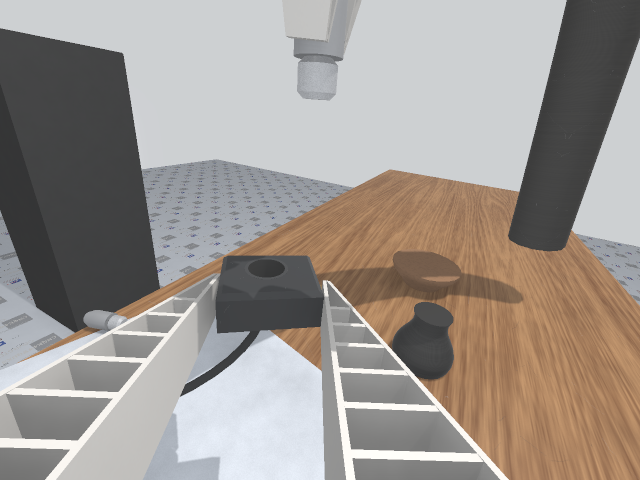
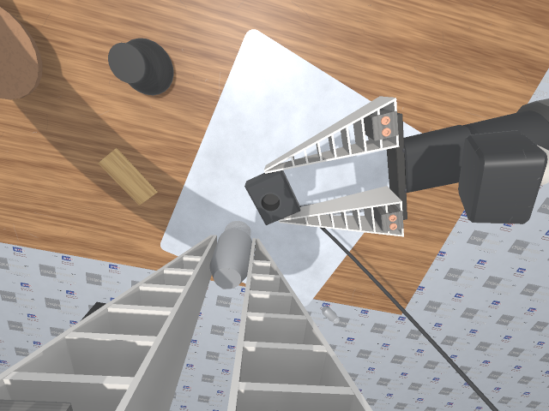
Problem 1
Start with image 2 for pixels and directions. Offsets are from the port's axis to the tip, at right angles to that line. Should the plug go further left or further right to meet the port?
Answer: right
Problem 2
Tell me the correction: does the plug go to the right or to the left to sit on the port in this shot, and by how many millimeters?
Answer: To the right, 19.4 millimeters
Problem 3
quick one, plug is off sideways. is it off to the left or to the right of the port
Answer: to the left
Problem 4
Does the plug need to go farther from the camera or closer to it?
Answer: Farther from the camera, by 8.4 mm.
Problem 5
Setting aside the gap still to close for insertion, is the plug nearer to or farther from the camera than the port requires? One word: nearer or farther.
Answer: nearer
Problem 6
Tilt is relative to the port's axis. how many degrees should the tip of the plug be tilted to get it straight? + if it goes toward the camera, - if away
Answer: -1.9°
